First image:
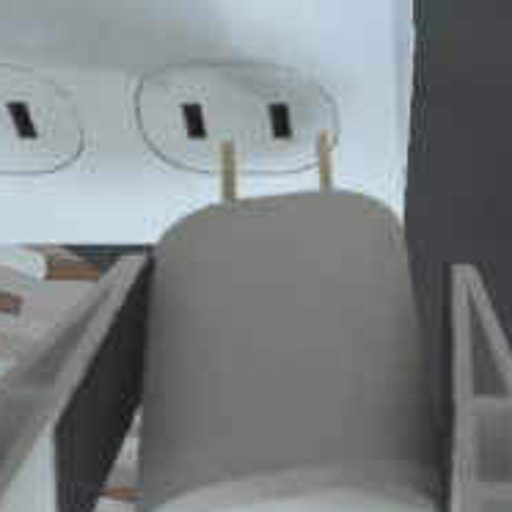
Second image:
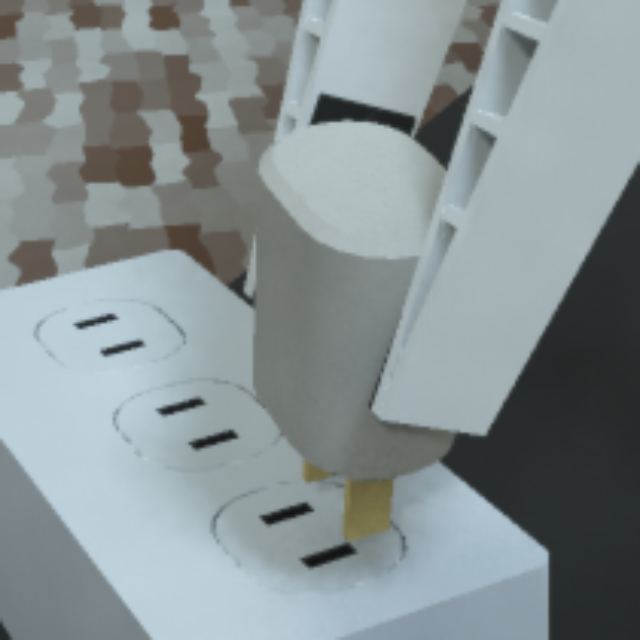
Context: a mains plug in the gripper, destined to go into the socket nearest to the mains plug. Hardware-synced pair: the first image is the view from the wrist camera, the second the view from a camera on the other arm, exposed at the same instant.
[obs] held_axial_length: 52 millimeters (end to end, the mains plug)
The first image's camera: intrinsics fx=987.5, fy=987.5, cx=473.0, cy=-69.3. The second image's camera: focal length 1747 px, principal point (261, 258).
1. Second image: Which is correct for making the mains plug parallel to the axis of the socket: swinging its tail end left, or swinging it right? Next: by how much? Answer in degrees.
Left, 5°
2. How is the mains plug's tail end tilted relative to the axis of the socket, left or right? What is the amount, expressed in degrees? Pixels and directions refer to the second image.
Right, 5°
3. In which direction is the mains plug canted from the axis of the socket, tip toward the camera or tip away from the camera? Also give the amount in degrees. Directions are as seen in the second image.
Away, 10°
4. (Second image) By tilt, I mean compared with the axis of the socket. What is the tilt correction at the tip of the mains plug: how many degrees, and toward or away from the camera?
10° toward the camera
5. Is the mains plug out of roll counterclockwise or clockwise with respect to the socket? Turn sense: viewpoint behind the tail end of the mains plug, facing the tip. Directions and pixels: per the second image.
Clockwise
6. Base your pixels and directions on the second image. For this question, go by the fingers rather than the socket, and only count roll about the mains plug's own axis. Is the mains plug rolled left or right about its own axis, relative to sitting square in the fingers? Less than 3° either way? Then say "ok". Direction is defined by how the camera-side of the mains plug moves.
ok
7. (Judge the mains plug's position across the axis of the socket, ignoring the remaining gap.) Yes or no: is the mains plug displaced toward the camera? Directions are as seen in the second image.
Yes
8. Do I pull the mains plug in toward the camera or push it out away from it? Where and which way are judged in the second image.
Push it out away from the camera, 5 mm.
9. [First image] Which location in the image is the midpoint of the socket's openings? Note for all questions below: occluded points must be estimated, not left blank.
(237, 121)
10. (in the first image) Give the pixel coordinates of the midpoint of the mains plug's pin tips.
(276, 150)
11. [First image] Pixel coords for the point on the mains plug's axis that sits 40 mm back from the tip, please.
(290, 427)
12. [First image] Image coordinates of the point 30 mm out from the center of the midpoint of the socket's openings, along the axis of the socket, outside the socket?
(191, 300)
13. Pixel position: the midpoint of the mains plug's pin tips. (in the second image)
(344, 504)
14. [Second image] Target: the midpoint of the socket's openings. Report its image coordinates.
(307, 534)
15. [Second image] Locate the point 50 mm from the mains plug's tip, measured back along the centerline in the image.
(366, 190)
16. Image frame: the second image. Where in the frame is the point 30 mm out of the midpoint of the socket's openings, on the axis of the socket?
(296, 344)
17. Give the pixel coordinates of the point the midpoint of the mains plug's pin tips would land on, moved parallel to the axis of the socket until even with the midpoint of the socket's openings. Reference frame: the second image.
(347, 553)
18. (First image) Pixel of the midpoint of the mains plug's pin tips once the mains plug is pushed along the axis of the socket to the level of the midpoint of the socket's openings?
(284, 109)
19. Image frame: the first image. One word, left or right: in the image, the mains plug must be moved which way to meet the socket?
left
